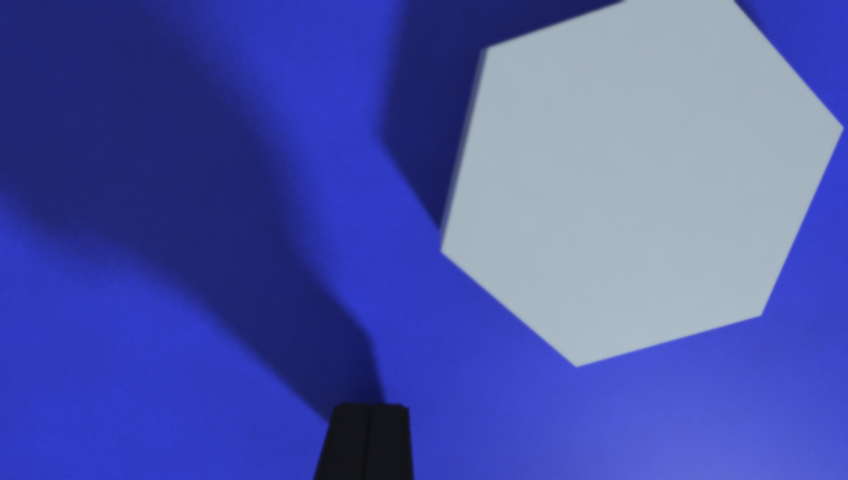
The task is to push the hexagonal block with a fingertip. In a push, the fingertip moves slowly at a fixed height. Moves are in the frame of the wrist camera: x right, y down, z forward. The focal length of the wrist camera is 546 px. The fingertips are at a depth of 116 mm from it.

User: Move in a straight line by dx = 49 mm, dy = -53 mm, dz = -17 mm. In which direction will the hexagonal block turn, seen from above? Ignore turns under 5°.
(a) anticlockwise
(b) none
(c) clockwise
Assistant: b

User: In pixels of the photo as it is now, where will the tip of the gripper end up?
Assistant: (636, 172)
